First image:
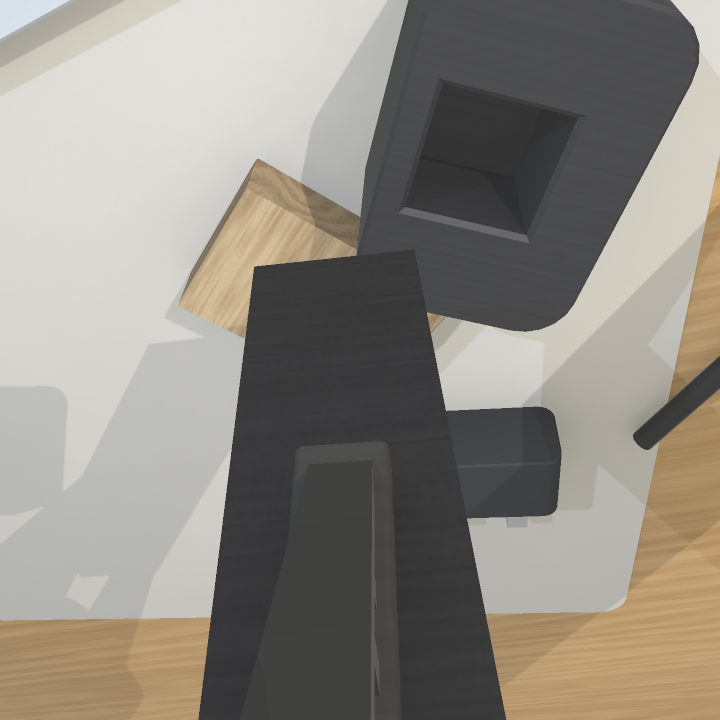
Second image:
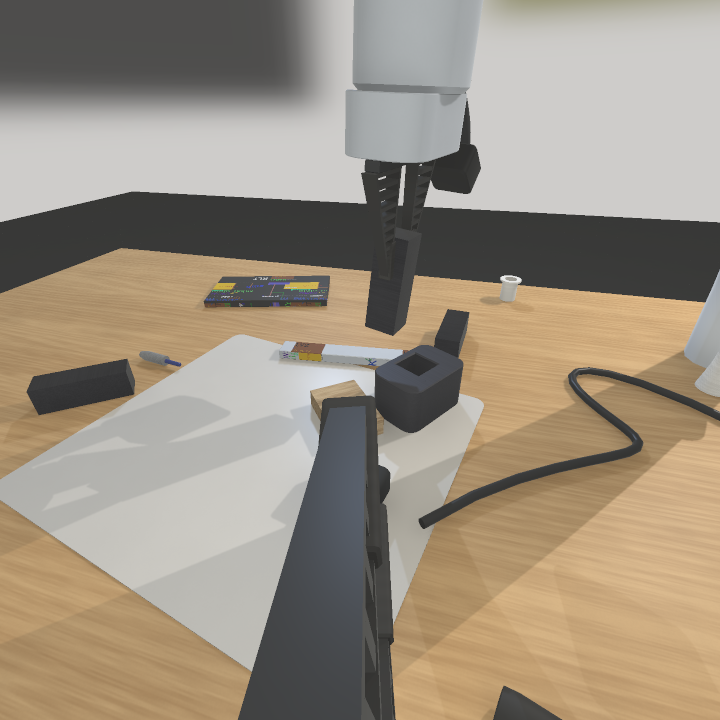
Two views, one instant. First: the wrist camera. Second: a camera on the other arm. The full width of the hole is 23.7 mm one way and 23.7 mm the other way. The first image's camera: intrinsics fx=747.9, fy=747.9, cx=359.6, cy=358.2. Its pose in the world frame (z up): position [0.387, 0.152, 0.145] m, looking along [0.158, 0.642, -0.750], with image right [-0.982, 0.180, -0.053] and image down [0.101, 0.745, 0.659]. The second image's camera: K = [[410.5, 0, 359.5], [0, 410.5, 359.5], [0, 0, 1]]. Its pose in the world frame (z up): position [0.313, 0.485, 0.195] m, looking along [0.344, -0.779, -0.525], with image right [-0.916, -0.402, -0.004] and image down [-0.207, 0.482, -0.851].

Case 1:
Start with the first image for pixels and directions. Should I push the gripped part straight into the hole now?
Not yet. Swing the gripped part's tail end 6° to the left, pivoting on its tip. Roll it 18° clockwise, as seen from its tail end. Move the gripped part 24.1 mm to the right and 9.1 mm nearer to the camera. Then push it straight in.
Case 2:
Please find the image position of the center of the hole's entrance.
(487, 167)
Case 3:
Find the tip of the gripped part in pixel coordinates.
(343, 322)
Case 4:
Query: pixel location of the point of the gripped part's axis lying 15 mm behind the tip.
(345, 386)
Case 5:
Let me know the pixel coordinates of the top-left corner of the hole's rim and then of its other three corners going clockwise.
(442, 85), (579, 120), (526, 237), (404, 209)
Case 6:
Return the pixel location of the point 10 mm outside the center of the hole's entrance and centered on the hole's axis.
(492, 195)
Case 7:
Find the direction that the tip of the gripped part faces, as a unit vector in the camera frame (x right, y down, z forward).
[-0.04, -0.63, 0.78]
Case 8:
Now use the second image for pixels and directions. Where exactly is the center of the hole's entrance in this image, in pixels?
(416, 363)
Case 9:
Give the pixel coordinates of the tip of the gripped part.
(385, 325)
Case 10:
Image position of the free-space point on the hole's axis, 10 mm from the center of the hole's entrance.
(417, 352)
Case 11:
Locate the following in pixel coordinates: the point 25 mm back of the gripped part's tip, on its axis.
(390, 294)
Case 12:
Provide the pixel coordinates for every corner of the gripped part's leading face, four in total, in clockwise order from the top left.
(364, 326), (378, 315), (405, 324), (393, 336)
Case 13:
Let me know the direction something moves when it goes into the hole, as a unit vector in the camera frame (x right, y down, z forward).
[0.00, 0.85, 0.52]
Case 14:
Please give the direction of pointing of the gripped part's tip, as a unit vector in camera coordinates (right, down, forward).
[-0.10, 0.84, 0.54]
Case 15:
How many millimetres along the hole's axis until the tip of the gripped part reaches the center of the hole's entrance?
31.7 mm
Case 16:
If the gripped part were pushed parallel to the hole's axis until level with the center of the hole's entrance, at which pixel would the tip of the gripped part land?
(384, 360)
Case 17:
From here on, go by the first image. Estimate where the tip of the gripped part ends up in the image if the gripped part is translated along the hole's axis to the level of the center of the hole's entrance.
(354, 216)
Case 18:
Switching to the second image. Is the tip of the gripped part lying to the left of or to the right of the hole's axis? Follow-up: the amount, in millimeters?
25.7 mm left
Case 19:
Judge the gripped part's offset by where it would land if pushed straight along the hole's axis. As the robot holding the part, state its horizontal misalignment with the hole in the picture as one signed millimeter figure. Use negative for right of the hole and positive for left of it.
+25.7 mm
